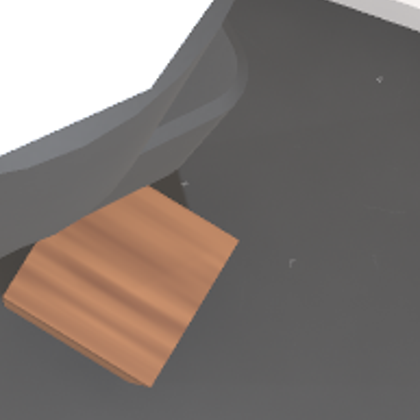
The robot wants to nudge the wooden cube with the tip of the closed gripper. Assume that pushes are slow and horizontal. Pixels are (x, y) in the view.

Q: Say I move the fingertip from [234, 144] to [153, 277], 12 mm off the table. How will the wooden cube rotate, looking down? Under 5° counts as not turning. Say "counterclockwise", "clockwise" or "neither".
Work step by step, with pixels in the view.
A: In the view, it goes mostly down.
The center of mass is at [111, 276]. Projected to the push's height, it's at [107, 279].
The push's line passes right of the center of mass.
Pushing down, right of the center of mass, turns it clockwise.
Answer: clockwise
